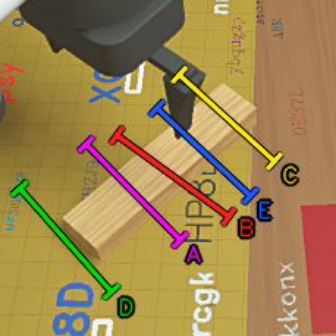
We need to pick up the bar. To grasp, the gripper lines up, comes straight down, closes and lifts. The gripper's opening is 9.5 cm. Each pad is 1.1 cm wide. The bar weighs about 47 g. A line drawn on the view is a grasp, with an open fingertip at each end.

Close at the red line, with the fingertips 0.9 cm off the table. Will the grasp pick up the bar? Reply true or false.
true
